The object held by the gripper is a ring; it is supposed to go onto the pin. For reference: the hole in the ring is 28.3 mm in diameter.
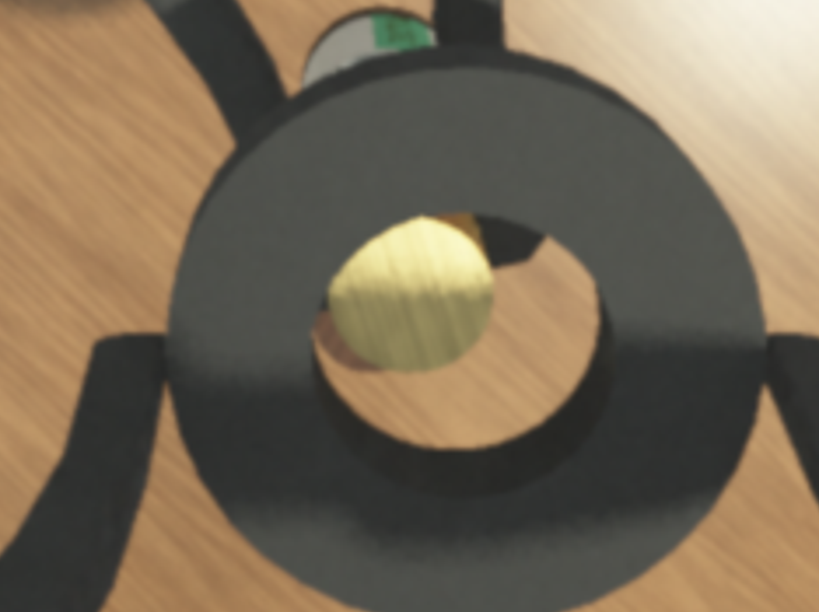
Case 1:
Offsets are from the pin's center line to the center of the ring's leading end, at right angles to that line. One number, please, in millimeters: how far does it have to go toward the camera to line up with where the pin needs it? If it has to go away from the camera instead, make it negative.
+2.4 mm
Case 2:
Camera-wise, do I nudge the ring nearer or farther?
nearer
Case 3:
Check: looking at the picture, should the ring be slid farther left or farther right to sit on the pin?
Farther left
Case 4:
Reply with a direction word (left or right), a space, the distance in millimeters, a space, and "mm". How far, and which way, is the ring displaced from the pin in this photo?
right 3.9 mm
